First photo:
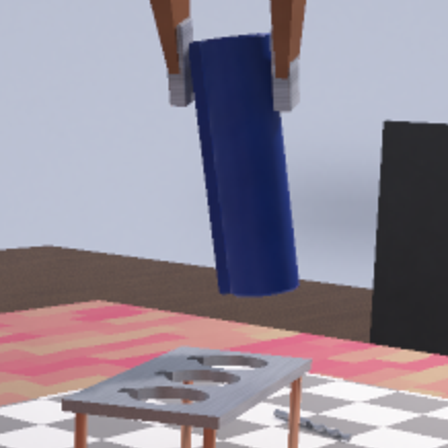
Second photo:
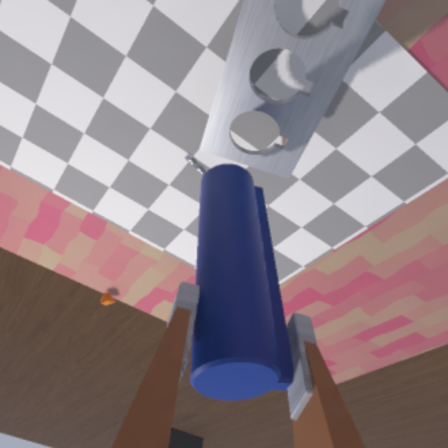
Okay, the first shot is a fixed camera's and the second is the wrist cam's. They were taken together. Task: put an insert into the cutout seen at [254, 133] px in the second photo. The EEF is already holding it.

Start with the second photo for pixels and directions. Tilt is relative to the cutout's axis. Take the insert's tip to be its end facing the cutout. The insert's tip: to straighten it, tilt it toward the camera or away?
Toward, by 3°.

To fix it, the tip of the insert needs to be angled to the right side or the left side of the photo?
It needs to be angled to the right side.

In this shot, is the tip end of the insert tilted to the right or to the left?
It's tilted to the left.

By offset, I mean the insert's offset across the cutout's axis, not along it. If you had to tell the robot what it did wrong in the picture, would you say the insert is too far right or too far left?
I'd say it's too far left.

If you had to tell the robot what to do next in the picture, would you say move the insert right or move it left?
I'd say move it right.

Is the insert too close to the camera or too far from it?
Too far

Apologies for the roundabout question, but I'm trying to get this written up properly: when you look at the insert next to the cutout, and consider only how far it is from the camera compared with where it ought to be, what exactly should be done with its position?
Move it closer to the camera
